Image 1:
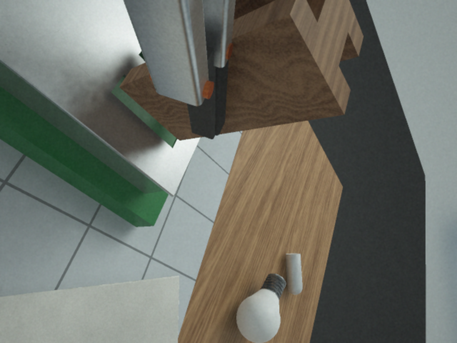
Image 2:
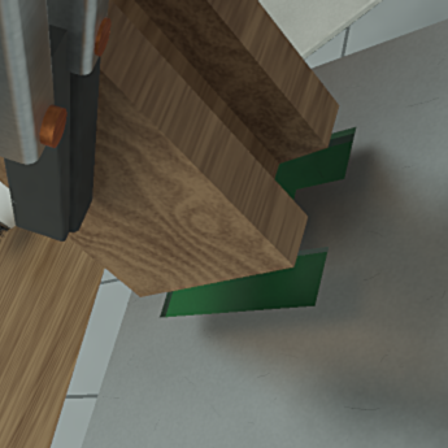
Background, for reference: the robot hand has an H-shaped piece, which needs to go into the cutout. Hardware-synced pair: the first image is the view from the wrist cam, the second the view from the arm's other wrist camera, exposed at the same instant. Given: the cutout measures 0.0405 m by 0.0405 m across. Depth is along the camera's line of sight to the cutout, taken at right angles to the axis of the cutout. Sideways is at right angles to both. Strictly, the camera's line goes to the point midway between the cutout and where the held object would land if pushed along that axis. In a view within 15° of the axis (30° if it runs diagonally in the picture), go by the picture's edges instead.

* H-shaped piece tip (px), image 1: (169, 86)
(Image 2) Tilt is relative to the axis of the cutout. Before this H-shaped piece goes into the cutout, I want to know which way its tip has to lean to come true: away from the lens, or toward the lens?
Away from the lens
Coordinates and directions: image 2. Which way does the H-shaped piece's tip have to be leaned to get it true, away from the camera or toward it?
Away
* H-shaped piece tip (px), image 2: (235, 205)
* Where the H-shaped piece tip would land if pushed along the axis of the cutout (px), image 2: (259, 226)
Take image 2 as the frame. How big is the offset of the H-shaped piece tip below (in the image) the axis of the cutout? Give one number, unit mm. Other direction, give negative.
-1.1
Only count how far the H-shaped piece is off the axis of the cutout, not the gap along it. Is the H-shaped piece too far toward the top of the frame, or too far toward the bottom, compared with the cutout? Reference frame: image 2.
Too far toward the top
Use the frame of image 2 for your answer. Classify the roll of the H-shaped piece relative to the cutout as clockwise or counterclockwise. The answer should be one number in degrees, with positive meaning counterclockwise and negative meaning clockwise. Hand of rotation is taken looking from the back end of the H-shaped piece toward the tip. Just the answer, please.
3
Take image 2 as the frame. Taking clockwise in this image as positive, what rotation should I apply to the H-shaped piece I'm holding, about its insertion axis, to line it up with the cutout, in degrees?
+3°
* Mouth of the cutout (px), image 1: (161, 94)
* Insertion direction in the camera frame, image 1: [-0.76, 0.14, 0.64]
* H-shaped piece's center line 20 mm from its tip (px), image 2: (173, 142)
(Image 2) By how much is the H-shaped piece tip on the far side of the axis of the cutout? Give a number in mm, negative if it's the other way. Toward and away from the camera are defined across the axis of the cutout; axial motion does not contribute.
-1.7
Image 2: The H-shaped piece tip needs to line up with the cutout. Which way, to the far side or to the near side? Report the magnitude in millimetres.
Far side, 1.7 mm
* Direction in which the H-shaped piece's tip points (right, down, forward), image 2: [0.68, 0.53, 0.50]
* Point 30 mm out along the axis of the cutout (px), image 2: (160, 148)
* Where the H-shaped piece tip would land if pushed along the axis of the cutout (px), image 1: (158, 91)
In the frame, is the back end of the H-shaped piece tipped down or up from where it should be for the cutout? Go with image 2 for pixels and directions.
up
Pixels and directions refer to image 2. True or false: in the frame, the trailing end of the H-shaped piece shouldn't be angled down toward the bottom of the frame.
False
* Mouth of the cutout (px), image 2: (252, 227)
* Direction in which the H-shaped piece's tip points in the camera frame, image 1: [-0.74, 0.04, 0.67]
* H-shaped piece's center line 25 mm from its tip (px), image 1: (203, 73)
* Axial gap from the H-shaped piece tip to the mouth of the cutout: 8.6 mm
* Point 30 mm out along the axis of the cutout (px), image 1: (201, 74)
